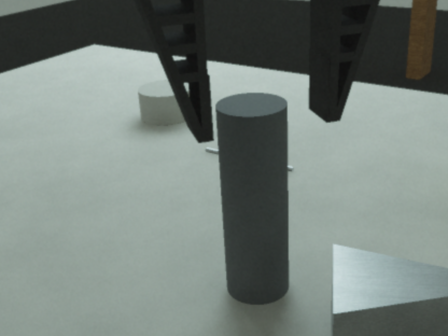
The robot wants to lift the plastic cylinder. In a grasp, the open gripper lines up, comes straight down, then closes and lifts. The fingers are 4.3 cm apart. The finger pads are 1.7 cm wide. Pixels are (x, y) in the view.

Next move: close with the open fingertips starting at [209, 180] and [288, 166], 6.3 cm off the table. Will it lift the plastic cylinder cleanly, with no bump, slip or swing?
Yes
